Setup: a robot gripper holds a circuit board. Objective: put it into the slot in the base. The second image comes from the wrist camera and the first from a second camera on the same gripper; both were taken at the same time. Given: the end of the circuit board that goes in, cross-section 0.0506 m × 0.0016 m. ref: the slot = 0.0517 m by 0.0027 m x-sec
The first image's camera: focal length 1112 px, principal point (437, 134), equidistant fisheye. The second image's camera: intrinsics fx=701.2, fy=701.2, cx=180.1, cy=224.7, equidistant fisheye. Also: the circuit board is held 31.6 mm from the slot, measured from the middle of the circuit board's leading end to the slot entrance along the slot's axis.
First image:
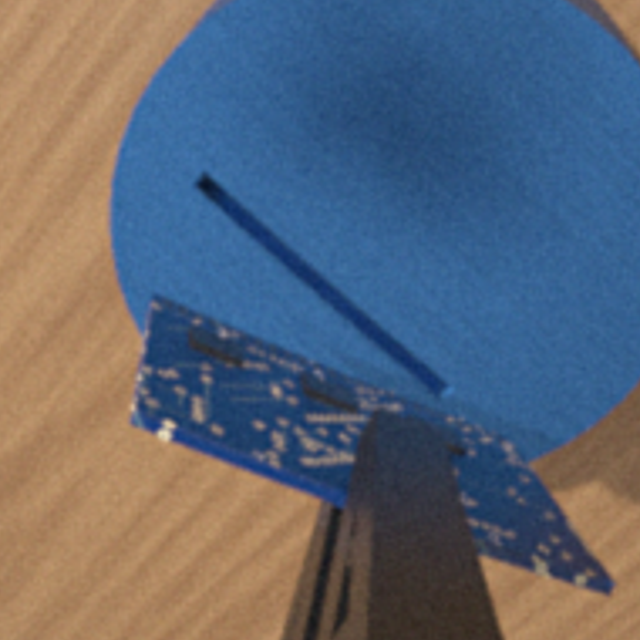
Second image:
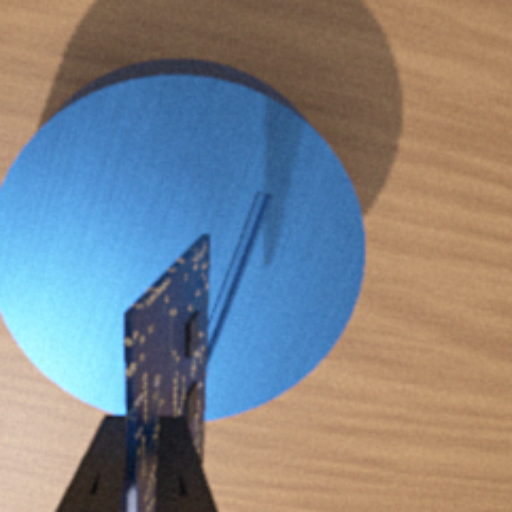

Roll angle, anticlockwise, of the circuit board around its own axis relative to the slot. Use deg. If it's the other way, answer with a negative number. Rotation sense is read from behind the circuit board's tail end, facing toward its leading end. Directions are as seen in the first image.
18
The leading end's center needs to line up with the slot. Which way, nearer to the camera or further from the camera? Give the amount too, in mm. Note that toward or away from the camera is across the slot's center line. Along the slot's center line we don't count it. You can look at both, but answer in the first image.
further, 6 mm
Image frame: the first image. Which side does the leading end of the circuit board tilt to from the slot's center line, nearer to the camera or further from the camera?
further
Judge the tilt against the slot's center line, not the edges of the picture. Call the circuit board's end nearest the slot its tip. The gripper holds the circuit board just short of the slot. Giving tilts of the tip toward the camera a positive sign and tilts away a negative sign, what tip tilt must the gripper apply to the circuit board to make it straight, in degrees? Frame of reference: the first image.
+15°
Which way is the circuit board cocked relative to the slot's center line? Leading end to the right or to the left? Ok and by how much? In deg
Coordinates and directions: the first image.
left, 9°
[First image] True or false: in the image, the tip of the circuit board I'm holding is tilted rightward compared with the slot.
False
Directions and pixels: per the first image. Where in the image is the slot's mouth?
(325, 293)
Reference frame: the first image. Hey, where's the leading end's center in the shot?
(336, 376)
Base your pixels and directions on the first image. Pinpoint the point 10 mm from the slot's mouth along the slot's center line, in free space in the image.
(318, 325)
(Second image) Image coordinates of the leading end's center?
(203, 356)
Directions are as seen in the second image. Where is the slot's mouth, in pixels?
(227, 294)
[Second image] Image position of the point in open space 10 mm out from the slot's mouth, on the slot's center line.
(230, 313)
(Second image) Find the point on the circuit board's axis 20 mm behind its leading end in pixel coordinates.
(172, 405)
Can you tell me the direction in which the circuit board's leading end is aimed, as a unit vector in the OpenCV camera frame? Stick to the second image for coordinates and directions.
[0.29, -0.26, 0.92]
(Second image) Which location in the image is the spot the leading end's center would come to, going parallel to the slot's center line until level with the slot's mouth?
(199, 287)
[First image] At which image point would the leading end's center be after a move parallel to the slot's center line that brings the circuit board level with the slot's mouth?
(354, 264)
